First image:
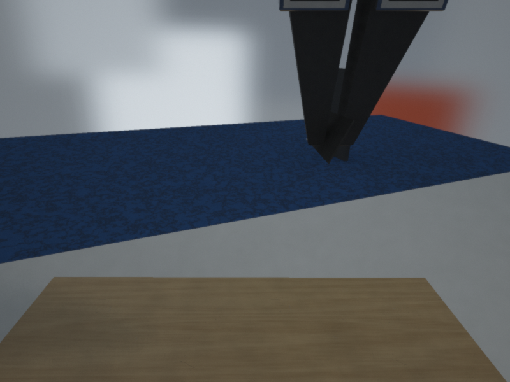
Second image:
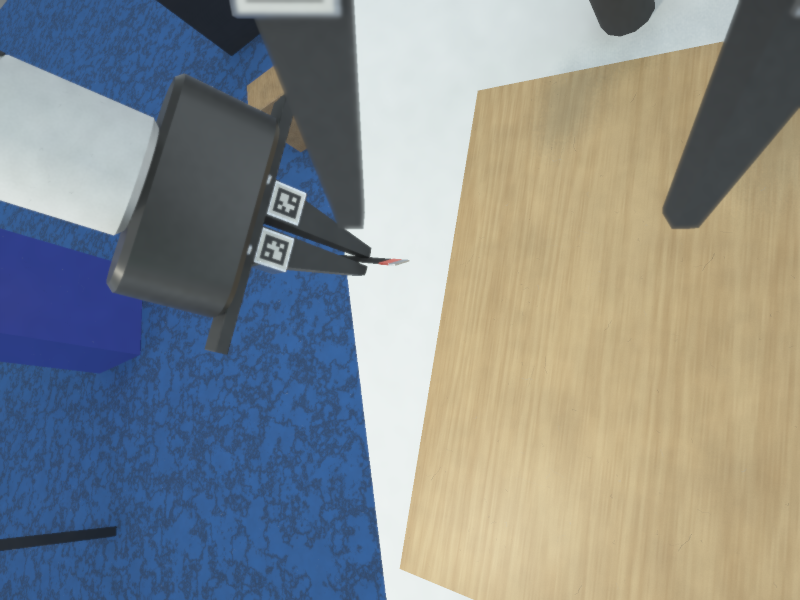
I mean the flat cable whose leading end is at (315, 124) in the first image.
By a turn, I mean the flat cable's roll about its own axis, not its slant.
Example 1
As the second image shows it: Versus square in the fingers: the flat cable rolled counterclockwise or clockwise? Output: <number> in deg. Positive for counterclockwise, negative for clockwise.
27
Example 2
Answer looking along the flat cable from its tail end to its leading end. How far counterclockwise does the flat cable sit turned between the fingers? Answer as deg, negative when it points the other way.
-27
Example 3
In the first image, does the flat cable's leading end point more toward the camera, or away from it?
away
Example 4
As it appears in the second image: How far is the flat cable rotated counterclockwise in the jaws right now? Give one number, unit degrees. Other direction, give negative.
27
